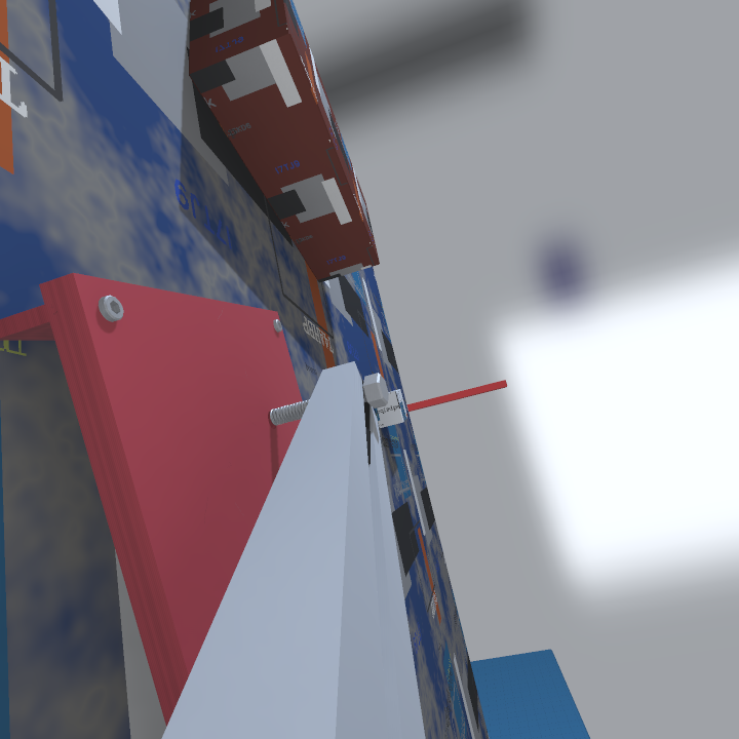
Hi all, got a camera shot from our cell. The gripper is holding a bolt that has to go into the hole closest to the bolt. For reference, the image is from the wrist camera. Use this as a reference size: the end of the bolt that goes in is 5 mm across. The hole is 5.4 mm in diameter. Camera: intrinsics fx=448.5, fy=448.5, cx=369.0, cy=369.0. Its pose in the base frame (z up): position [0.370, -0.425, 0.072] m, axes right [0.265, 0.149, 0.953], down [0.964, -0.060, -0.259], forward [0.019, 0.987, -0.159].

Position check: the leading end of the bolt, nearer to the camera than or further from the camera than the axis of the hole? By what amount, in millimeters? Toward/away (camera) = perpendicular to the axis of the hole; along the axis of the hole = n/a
further, 0.9 mm
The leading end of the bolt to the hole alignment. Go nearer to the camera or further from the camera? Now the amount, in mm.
nearer, 0.9 mm
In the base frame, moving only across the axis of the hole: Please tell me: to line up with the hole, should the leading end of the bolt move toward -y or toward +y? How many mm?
-y, 0.9 mm
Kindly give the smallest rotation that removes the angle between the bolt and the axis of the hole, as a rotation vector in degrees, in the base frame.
[-6, 0, 0]
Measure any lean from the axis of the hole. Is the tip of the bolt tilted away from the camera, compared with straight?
Yes
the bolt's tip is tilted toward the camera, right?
no
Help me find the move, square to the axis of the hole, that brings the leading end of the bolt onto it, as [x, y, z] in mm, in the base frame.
[0.6, -0.9, 0.0]
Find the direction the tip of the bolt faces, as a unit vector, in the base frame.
[0.01, 0.11, -0.99]
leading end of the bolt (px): (274,417)
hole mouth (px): (272,420)
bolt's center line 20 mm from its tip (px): (336,400)
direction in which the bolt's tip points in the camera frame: [-0.93, 0.26, 0.27]
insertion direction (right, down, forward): [-0.95, 0.26, 0.16]
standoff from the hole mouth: 0.4 mm
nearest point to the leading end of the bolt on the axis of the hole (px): (273,419)
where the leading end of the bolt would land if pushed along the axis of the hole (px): (272,417)
